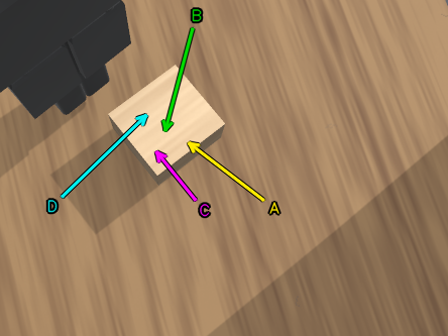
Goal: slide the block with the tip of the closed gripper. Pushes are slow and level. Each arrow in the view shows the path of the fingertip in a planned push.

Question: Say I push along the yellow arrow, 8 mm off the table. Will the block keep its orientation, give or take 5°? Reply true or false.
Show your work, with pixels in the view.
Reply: The push goes from (263, 199) to (189, 143).
In the view, it goes mostly left.
The center of mass is at (166, 126).
The push's line passes through the center of mass.
Pushing left, through the center of mass, slides it with almost no turn.
Answer: true
